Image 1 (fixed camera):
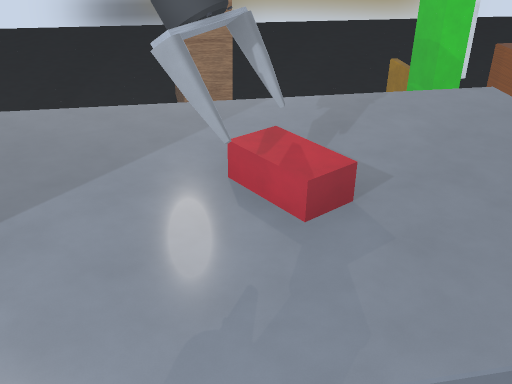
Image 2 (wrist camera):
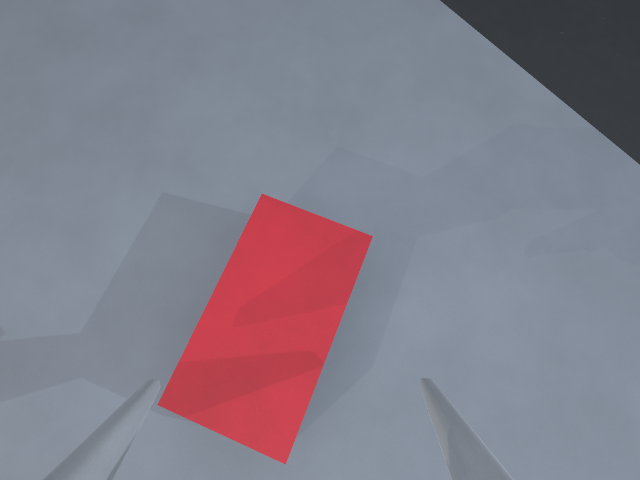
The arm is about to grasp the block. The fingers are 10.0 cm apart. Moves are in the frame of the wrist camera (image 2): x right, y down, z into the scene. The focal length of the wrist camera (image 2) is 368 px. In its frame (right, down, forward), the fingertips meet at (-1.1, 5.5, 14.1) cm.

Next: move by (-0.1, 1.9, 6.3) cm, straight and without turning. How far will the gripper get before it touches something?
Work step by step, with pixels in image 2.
Path of the gripper's tip: (290, 383) to (298, 373)
Height above the table: 6.4 cm to -0.2 cm
After 2.3 cm, a finger hits the block at (178, 383).
Answer: About 2.3 cm

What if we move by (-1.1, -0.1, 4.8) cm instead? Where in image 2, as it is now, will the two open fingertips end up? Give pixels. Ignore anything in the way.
(178, 345) and (372, 345)

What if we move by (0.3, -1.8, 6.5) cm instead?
(216, 306) and (394, 306)

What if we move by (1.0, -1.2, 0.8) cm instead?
(193, 346) and (438, 345)

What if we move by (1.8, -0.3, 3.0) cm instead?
(227, 351) and (441, 350)

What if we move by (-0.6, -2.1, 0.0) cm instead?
(144, 328) and (404, 327)

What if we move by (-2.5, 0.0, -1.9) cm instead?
(60, 406) and (361, 405)

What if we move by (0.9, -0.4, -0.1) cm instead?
(182, 372) and (443, 372)
